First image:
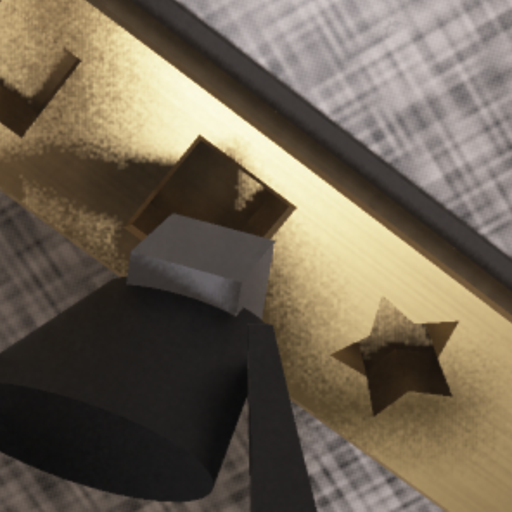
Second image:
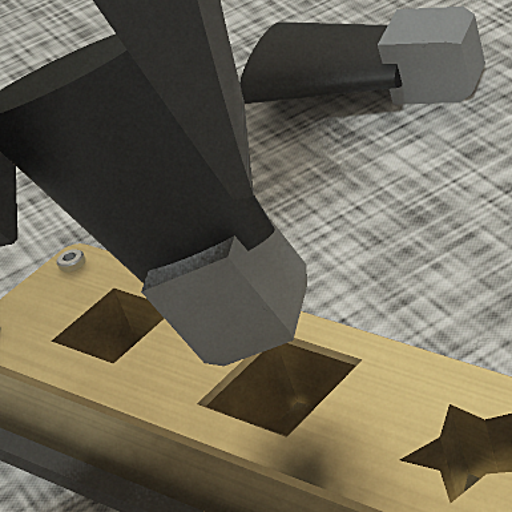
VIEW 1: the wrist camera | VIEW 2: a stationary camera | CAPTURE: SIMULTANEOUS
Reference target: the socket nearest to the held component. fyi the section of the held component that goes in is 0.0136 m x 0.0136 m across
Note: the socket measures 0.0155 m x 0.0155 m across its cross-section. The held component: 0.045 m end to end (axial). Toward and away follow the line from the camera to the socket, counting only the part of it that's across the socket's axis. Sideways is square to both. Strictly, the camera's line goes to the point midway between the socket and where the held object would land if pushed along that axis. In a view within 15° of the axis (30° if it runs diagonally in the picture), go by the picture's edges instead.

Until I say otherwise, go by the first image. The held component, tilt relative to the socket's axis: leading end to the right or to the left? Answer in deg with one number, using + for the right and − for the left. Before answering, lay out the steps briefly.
Leading end at [221, 269]
30 mm back along its center line: [132, 371]
If it were straight, that would be at [221, 382]
The difference has a component of 89.1 px to the left
At about 9.52 px/mm, that's 89.1 / 9.52 = 9.4 mm
Its rear end leans asin(9.4 / 30) = 18° that way, so its leading end points to the right
So: 18

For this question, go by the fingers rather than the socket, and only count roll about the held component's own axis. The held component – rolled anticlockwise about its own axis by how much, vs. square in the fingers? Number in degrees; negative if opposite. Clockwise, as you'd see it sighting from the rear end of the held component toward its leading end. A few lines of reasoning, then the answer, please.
Across its leading end, its midline runs from [180, 258] to [262, 281]
Square in the fingers, that would run from [180, 264] to [263, 273]
So it's rolled about 10° clockwise
So: -10

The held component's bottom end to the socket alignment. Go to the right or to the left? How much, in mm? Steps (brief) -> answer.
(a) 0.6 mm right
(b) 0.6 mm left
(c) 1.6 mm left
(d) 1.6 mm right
Leading end at [221, 269], socket at [210, 217]
Gap along the axis ≈ 12.2 mm
Pushed straight in, it lands at [221, 234]
Its miss has a component of 11.4 px to the right
Scale that way ≈ 7.25 px/mm
Offset = 11.4 / 7.25 = 1.6 mm
So: c

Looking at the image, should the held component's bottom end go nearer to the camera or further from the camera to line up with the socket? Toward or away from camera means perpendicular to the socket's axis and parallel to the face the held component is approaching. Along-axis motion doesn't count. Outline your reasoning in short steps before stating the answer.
The first image: leading end at [221, 269], socket at [210, 217]
The second image: leading end at [266, 325], socket at [279, 381]
Let g be the gap along the axis, d the offset away from the first image's camera, and s the offset to the right in the first image
s ≈ 1.6 mm
In the first image it looks 6.6 mm out along the axis: 0.35 g + 0.94 d - 0.01 s = 6.6
In the second image it looks 7.9 mm out along the axis: 0.79 g - 0.6 d - 0.17 s = 7.9
Solving: g = 12.2 mm, d = 2.5 mm
So: nearer

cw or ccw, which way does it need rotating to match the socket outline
cw

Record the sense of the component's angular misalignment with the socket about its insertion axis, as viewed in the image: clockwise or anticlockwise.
anticlockwise

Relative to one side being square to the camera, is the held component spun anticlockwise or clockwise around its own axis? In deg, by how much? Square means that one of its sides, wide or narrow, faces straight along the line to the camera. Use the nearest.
29° anticlockwise

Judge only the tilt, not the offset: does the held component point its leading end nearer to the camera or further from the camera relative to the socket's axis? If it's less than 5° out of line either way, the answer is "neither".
neither
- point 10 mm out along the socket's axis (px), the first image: [209, 244]
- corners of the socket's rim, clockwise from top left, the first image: [200, 141], [289, 208], [219, 291], [131, 226]
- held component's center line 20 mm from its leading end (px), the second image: [178, 220]
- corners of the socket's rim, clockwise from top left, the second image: [203, 402], [274, 335], [355, 361], [286, 432]
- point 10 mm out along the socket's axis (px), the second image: [260, 328]
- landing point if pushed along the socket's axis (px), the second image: [289, 391]

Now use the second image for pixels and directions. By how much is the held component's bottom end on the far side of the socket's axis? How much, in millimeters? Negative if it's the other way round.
-2.8
